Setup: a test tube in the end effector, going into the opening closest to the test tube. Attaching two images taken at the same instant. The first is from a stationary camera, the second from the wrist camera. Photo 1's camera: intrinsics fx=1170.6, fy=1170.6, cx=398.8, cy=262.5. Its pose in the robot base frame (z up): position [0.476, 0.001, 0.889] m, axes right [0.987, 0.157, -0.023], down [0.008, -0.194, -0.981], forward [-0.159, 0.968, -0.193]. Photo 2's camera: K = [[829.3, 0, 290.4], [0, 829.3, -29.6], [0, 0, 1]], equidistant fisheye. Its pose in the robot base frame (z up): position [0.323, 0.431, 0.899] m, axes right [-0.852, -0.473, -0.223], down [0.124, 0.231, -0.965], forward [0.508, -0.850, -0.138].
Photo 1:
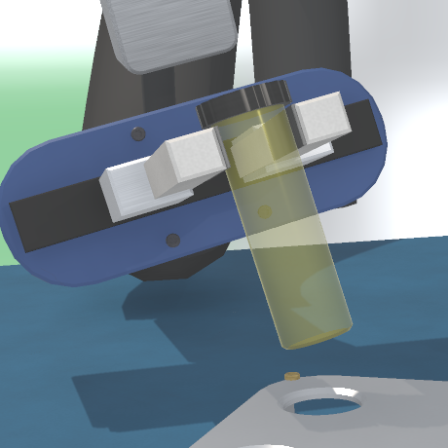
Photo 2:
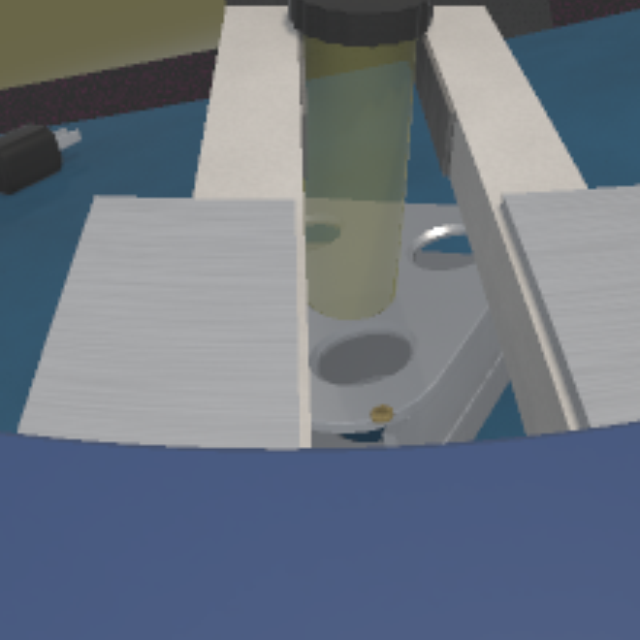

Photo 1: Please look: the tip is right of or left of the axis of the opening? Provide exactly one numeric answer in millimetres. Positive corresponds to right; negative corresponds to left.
-0.4

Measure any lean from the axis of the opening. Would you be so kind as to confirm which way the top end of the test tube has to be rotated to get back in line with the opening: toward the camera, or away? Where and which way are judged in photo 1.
Toward

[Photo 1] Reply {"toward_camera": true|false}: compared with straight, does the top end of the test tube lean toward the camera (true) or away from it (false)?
{"toward_camera": false}

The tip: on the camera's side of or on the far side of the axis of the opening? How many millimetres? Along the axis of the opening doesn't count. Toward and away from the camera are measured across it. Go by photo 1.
far side, 1.1 mm

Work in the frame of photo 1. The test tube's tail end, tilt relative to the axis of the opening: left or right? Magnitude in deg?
left, 15°
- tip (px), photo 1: (318, 338)
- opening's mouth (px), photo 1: (322, 400)
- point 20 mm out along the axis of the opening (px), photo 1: (319, 329)
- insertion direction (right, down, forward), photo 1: [0.02, 0.98, 0.19]
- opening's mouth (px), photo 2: (362, 351)
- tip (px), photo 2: (348, 291)
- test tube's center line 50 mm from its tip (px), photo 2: (358, 82)
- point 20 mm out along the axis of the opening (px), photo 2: (344, 277)
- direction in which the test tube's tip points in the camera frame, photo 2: [0.00, 0.94, 0.33]
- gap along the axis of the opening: 17.2 mm
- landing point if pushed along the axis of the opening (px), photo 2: (363, 354)
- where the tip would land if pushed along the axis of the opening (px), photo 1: (320, 399)
